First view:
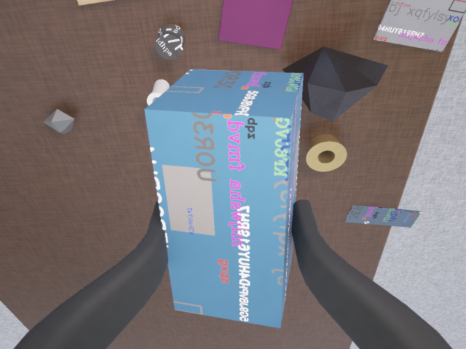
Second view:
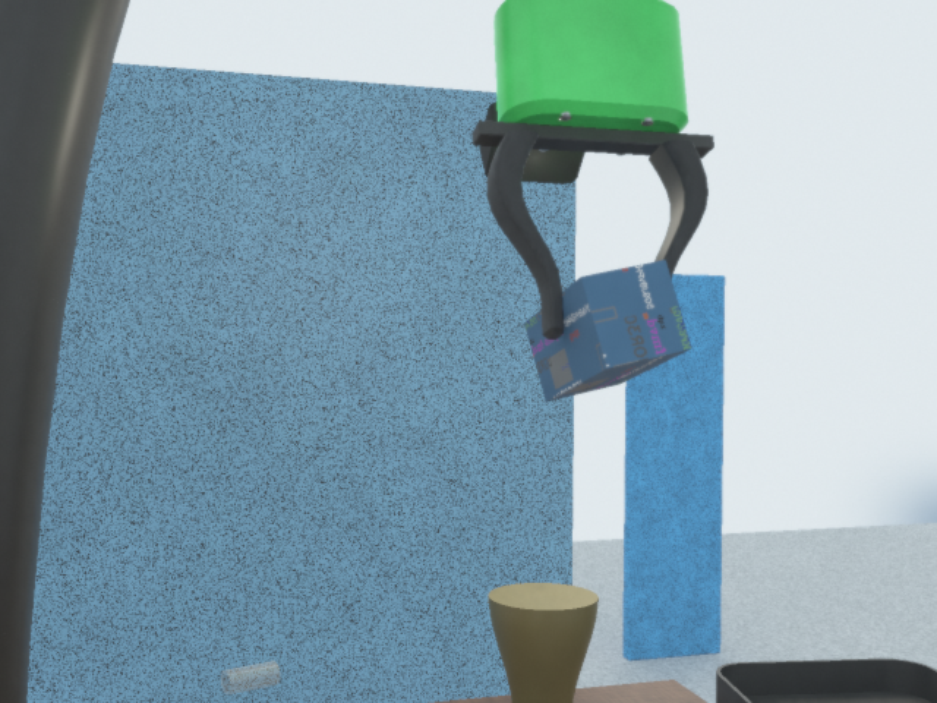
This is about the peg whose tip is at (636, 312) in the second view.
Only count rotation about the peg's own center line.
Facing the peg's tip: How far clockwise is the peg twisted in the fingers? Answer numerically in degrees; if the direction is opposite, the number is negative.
-13
